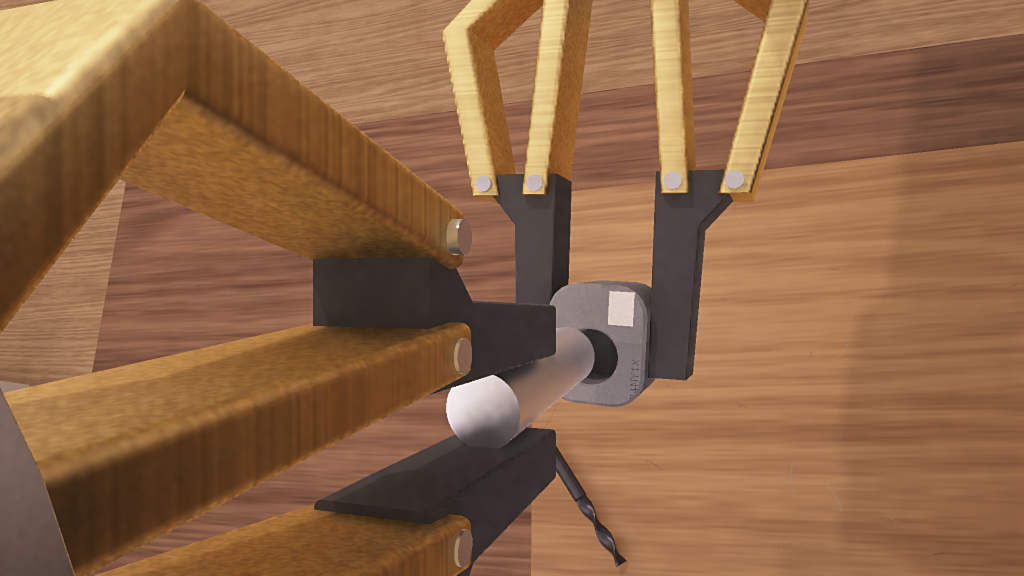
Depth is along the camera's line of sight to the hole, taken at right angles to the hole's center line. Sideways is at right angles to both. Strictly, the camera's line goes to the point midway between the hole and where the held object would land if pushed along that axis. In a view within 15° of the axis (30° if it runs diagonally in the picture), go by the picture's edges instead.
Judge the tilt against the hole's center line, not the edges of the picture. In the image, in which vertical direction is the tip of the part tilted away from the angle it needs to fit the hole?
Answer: Up

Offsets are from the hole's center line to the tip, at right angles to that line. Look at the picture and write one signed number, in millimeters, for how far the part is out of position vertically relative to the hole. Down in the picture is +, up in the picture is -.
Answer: -3 mm

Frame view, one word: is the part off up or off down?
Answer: up

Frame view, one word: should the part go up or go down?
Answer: down
